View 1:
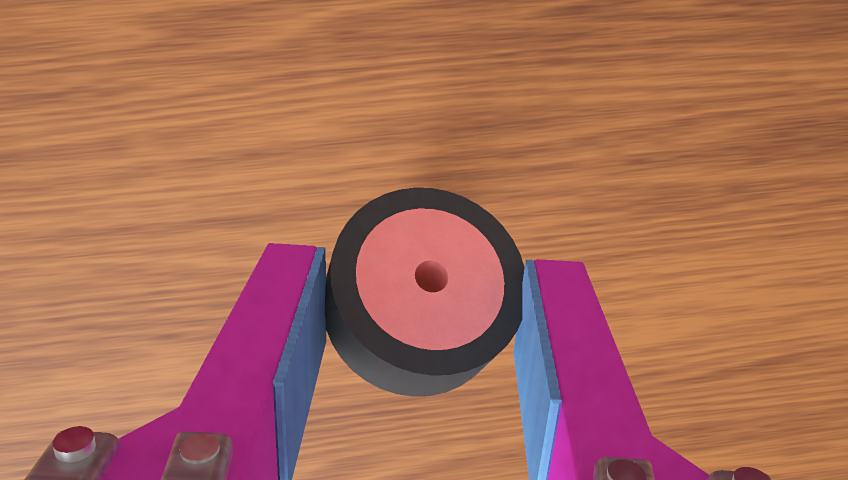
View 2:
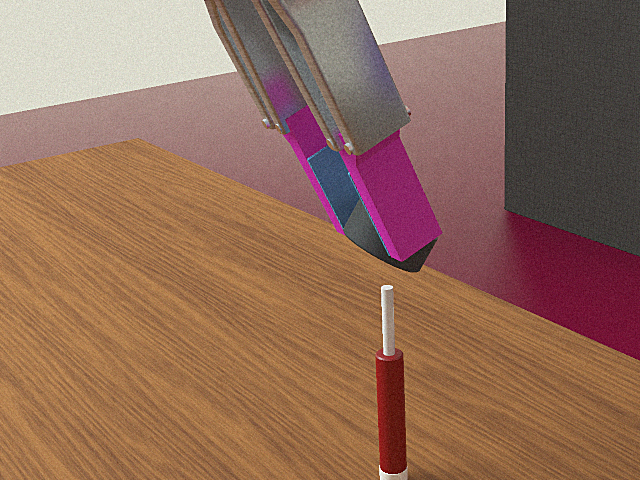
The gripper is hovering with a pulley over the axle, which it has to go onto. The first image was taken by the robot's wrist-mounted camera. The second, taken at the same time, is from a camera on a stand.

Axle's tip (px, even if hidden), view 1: x=421, y=289
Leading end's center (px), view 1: x=413, y=306
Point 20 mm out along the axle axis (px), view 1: x=429, y=306
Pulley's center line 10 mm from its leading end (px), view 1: x=423, y=289
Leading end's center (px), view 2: x=380, y=251
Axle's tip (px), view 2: x=387, y=287
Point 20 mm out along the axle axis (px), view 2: x=385, y=244
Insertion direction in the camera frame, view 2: [0.06, 0.93, 0.36]
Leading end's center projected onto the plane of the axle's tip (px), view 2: x=381, y=285
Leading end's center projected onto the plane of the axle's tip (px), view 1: x=408, y=293
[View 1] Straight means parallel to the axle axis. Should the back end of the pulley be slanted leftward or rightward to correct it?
It should be slanted leftward.
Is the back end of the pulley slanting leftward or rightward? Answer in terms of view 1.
It slants rightward.
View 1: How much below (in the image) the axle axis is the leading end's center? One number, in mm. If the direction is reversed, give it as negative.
1
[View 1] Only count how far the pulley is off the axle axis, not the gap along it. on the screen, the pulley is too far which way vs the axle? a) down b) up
a
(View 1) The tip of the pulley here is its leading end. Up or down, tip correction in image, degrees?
Up 30°
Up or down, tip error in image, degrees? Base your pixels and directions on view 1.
Down 30°
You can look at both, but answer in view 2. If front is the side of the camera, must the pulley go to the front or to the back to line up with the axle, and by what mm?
To the front, 2 mm.
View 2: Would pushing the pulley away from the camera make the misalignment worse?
Yes
